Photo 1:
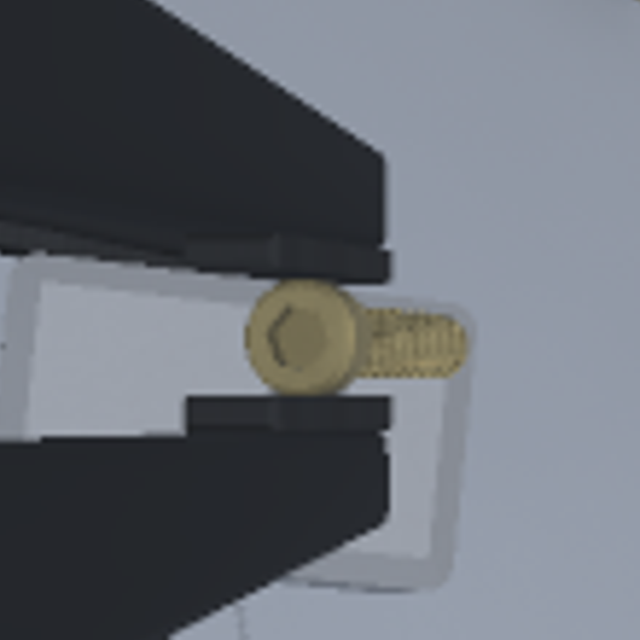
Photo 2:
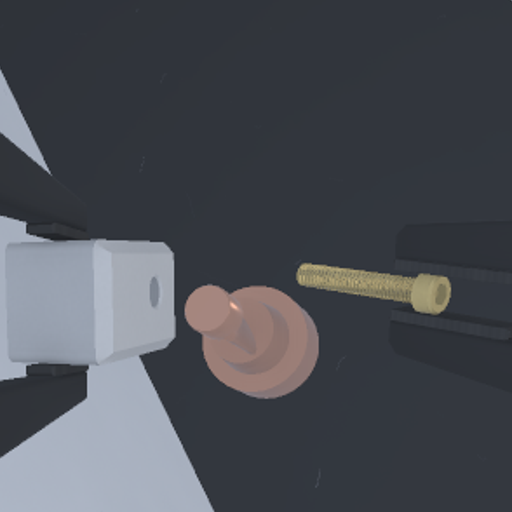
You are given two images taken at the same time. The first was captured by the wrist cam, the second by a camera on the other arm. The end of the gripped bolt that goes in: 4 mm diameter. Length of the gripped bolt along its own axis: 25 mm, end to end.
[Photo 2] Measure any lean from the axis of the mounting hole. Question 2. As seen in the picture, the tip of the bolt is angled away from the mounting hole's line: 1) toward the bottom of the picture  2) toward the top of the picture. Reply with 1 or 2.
2
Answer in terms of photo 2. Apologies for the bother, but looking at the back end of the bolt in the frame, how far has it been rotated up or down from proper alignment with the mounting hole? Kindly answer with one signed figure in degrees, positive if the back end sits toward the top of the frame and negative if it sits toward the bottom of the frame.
-8°
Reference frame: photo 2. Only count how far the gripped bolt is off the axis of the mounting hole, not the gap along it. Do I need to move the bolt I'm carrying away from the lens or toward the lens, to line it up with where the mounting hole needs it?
I need to move it toward the lens.
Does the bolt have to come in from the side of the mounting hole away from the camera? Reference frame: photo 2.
Yes
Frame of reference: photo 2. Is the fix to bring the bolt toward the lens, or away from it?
Toward the lens, 4.7 mm.
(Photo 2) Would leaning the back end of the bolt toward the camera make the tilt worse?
Yes
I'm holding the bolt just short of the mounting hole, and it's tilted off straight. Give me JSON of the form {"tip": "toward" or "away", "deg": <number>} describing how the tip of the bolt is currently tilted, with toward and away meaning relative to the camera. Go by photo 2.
{"tip": "away", "deg": 26}
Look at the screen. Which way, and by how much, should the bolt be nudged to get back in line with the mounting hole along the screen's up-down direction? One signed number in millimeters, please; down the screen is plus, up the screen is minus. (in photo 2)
+2.9 mm
